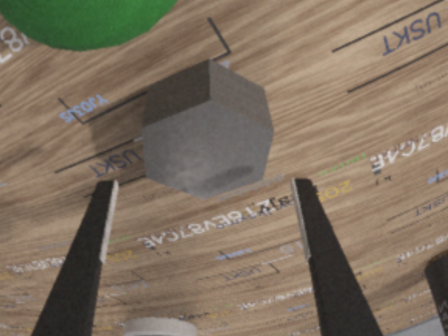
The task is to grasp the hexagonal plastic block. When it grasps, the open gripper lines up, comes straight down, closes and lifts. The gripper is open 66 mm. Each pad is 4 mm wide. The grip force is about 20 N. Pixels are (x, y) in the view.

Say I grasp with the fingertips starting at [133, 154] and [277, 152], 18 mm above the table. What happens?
It's held firmly, and lifts cleanly.
